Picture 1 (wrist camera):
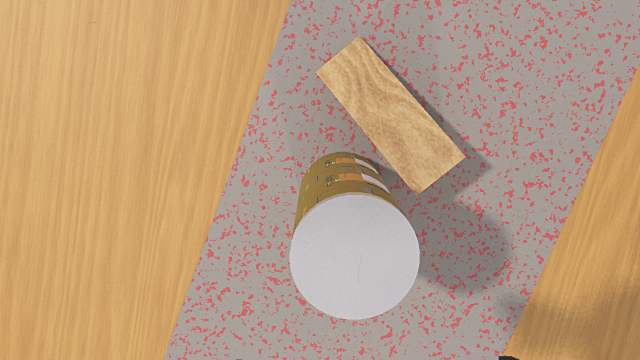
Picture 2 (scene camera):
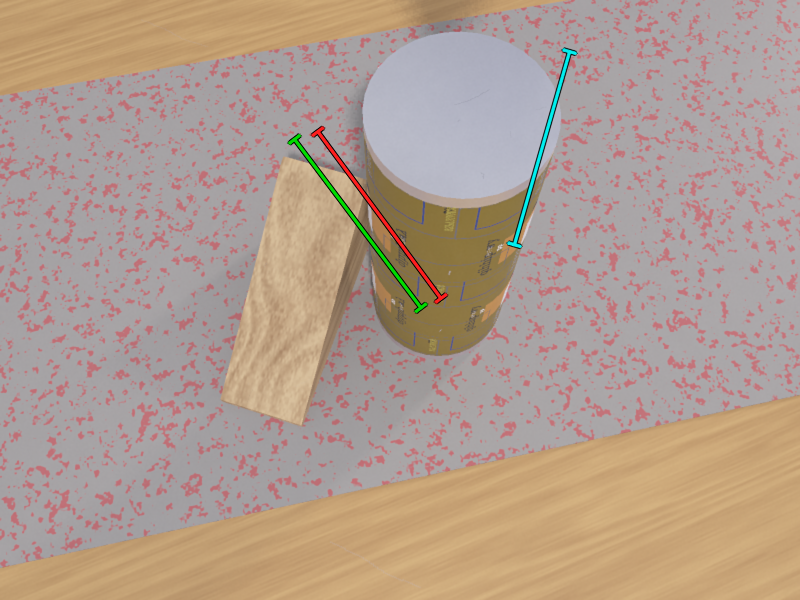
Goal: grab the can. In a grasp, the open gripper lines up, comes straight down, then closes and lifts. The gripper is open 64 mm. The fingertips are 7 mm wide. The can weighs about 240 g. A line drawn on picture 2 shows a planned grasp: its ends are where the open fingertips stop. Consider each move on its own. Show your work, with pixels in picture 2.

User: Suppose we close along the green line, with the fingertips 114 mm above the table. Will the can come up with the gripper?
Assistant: Open fingertips: (294, 139) and (420, 307)
Way in: clear.
Between the pads: nothing. They close 6 mm to the side of it.
Answer: No

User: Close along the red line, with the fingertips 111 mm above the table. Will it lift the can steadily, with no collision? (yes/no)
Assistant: Open fingertips: (317, 131) and (440, 298)
Way in: clear.
The fingers overlap it by 23 mm from their tips.
They meet a corner or a slope.
That's too steep for friction to hold.
Answer: no
